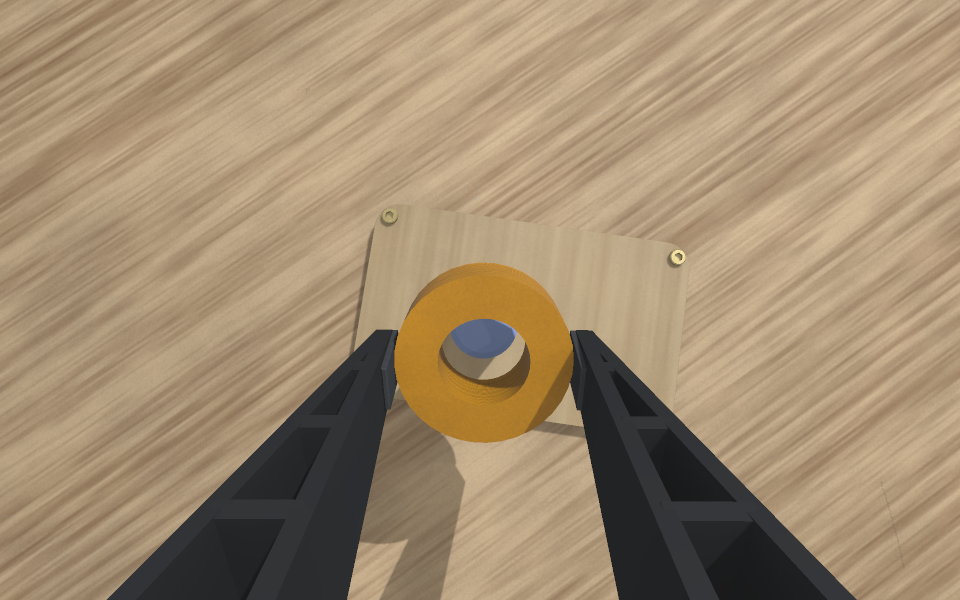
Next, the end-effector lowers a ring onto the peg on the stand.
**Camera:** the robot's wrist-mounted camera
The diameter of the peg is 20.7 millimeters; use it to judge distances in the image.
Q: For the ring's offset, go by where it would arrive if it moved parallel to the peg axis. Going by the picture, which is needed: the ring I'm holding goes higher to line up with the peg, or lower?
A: higher
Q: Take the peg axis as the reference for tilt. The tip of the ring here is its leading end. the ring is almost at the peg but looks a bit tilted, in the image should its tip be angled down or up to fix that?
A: its tip should be angled down.
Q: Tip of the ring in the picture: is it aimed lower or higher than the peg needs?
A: higher
